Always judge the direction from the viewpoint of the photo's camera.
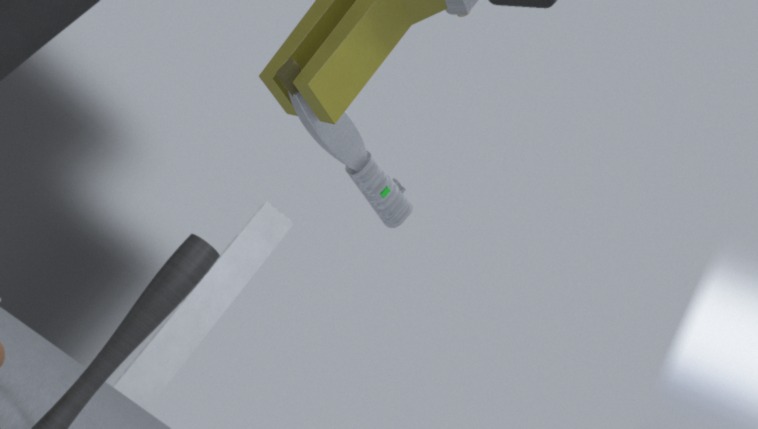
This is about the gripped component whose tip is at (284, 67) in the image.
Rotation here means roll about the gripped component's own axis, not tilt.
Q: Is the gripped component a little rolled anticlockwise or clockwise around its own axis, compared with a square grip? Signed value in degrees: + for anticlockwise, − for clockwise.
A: -13
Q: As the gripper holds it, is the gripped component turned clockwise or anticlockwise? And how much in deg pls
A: Clockwise, 13°
